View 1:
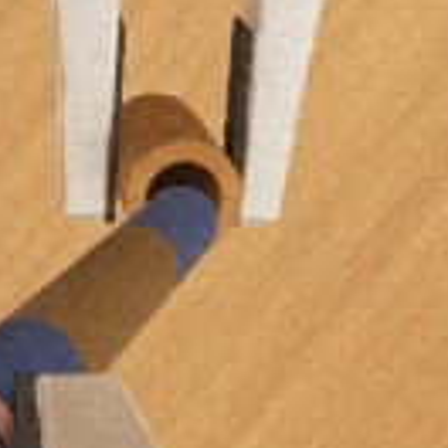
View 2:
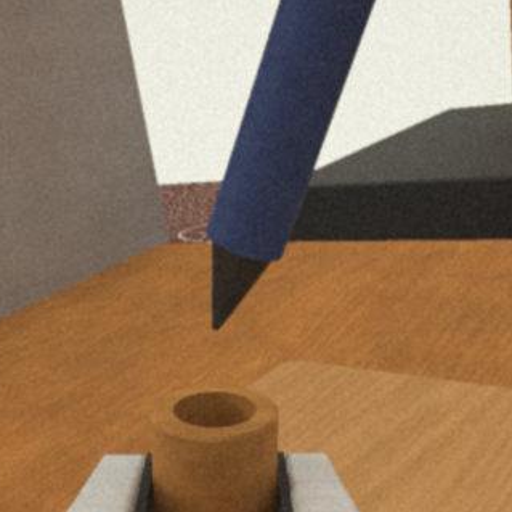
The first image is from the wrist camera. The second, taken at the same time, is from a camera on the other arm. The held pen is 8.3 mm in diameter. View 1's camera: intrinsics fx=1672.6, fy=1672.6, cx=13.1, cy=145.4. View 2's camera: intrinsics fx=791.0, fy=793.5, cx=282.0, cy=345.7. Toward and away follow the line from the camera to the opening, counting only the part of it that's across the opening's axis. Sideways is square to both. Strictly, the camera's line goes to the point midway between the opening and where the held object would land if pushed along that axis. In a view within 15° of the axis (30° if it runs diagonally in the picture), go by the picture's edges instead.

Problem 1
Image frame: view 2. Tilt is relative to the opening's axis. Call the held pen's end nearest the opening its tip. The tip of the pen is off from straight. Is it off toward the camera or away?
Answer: away
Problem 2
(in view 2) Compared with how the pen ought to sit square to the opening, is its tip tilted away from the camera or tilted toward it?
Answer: Away from the camera
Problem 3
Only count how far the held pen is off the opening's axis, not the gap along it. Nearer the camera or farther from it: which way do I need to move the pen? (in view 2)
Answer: Farther from it.
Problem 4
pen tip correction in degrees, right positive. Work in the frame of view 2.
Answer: 17
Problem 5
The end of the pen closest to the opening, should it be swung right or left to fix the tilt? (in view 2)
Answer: It should be swung right.
